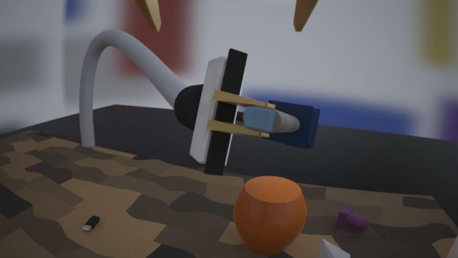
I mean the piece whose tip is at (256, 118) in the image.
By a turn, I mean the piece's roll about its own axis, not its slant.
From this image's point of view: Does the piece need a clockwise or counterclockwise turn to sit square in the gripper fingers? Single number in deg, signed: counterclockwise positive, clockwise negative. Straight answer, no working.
-1
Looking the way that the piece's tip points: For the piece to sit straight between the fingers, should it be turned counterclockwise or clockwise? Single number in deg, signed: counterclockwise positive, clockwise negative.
1
